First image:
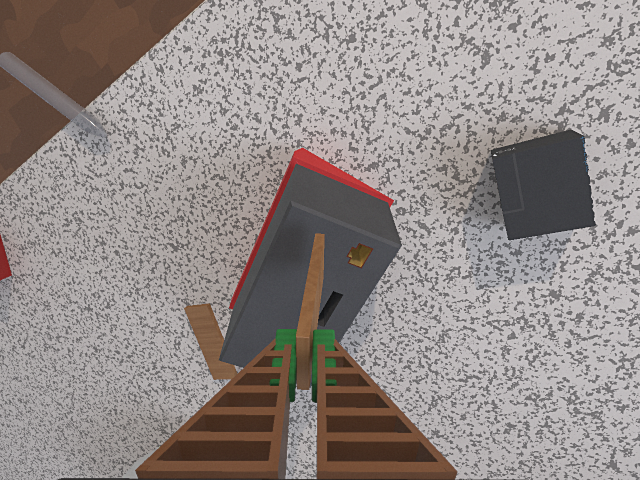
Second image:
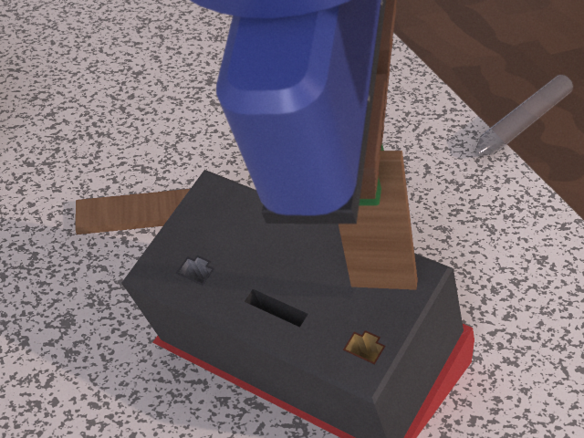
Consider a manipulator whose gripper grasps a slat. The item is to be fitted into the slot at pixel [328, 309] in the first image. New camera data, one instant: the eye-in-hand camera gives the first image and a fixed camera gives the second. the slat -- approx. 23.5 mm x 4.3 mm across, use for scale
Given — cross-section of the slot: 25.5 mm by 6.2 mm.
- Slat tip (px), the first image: (319, 255)
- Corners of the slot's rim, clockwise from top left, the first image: (333, 290), (343, 294), (324, 327), (314, 323)
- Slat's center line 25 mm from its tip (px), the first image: (315, 285)
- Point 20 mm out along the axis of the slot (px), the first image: (329, 335)
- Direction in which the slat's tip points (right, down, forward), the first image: [0.07, -0.48, 0.87]
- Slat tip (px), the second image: (384, 283)
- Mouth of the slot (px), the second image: (275, 307)
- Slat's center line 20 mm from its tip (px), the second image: (379, 251)
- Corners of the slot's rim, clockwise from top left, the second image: (252, 288), (308, 313), (299, 327), (244, 301)
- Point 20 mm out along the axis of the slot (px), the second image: (263, 281)
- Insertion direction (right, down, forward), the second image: [0.21, 0.55, 0.81]
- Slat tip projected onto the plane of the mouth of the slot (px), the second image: (388, 297)
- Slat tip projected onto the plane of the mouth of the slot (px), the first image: (319, 244)
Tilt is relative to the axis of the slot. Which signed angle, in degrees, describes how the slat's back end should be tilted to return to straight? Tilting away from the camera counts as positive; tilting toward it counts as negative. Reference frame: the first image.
+2°
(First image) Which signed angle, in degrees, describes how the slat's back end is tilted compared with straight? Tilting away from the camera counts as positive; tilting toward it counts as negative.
-2°
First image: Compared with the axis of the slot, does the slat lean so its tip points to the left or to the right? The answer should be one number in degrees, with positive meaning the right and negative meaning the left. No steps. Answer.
+4
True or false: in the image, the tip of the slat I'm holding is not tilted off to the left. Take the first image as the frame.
True
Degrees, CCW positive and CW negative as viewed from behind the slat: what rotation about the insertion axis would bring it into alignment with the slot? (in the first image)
-23°
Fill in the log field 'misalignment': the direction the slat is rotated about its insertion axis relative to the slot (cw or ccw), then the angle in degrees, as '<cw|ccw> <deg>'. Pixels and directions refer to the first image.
ccw 23
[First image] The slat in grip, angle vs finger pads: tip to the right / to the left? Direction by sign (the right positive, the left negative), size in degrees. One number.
+4
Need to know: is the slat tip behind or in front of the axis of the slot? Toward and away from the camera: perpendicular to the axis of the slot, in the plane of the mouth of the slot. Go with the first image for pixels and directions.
In front
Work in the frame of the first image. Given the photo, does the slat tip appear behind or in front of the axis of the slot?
In front
